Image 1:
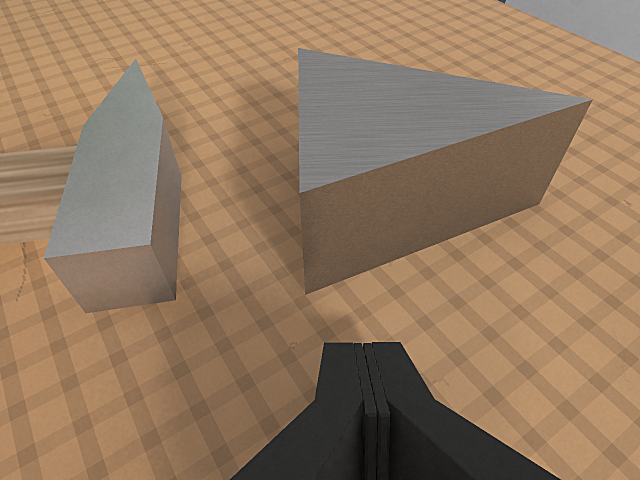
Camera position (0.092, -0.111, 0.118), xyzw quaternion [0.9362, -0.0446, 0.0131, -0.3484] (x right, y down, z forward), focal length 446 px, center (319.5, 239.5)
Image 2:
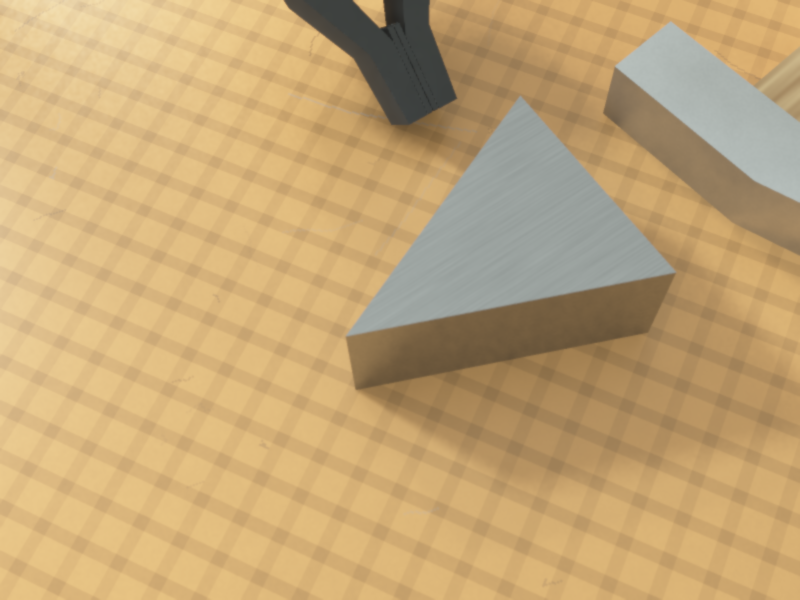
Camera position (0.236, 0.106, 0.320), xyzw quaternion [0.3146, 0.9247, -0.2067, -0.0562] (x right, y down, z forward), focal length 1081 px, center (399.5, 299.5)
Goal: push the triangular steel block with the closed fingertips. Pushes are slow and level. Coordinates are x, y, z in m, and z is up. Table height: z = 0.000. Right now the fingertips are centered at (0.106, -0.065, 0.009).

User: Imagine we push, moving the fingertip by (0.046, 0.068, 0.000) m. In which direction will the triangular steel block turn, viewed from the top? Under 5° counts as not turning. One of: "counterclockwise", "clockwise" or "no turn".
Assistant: counterclockwise

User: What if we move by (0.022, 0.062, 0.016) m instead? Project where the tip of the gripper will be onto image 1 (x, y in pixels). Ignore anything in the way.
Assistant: (403, 166)
